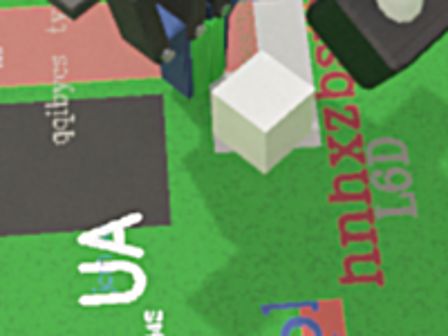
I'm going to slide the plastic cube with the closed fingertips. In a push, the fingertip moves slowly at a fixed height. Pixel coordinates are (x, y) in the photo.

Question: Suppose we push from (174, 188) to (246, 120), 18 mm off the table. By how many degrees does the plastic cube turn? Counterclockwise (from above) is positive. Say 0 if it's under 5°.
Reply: 0
